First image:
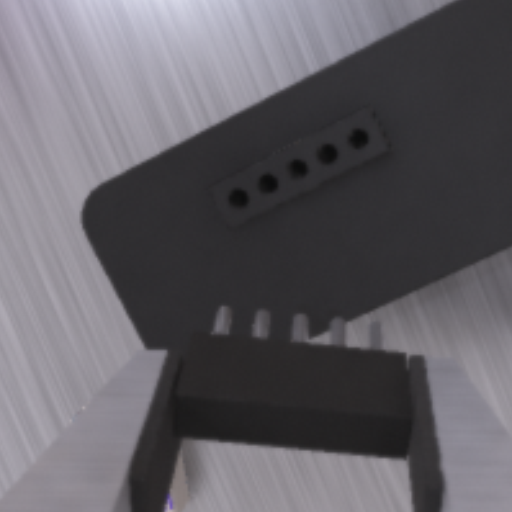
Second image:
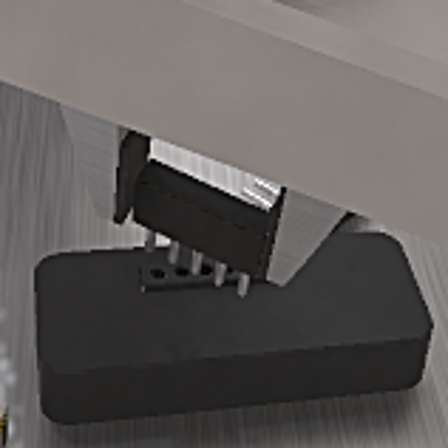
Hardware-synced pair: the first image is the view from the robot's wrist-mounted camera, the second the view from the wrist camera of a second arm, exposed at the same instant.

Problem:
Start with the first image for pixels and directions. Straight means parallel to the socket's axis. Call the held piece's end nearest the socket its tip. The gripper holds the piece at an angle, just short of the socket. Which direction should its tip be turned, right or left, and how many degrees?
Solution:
Right, 7 degrees
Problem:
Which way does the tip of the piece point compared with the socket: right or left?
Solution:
Left
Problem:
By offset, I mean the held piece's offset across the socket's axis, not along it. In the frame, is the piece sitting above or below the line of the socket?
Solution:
Below
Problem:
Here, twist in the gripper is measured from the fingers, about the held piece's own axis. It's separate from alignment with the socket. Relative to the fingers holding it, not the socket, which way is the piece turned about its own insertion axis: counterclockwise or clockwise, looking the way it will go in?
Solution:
Clockwise
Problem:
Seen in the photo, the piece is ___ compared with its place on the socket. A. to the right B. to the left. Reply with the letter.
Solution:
A
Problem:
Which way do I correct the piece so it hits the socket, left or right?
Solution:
left
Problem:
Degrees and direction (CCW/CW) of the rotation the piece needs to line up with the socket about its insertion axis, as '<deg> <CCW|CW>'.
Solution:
35 CCW
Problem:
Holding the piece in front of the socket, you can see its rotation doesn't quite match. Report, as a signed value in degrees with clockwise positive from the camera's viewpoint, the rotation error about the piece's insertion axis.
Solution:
+35 degrees
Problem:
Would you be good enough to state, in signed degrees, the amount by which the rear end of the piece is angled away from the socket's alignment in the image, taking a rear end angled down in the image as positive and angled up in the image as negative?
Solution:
+13°
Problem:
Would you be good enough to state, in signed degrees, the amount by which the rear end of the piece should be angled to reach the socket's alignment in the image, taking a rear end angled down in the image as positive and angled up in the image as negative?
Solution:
-13°
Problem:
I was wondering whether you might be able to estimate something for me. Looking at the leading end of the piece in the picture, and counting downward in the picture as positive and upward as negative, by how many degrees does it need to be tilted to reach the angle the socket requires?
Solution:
+13°
